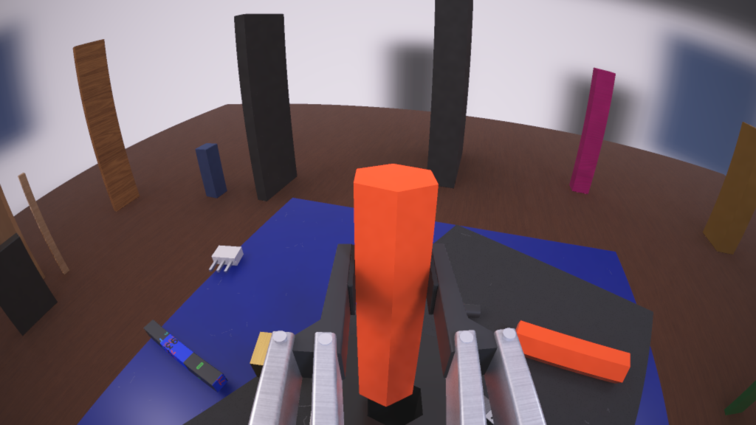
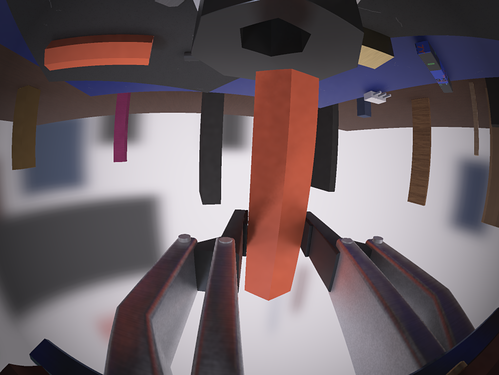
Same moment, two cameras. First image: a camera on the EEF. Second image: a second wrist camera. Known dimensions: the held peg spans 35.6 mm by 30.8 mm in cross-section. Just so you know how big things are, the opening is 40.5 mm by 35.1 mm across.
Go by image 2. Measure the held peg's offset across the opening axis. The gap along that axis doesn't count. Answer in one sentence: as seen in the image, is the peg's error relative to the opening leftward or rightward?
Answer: Its error is rightward.

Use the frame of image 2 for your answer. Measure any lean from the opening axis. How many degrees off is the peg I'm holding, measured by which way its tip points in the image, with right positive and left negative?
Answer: 1.9°

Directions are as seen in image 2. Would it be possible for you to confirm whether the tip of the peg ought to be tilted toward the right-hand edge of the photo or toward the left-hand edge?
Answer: It ought to be tilted toward the left-hand edge.

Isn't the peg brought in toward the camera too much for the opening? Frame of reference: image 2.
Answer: No

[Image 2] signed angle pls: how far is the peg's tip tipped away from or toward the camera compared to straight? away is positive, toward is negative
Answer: -7.0°

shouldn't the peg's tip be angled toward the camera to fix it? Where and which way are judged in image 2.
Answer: no
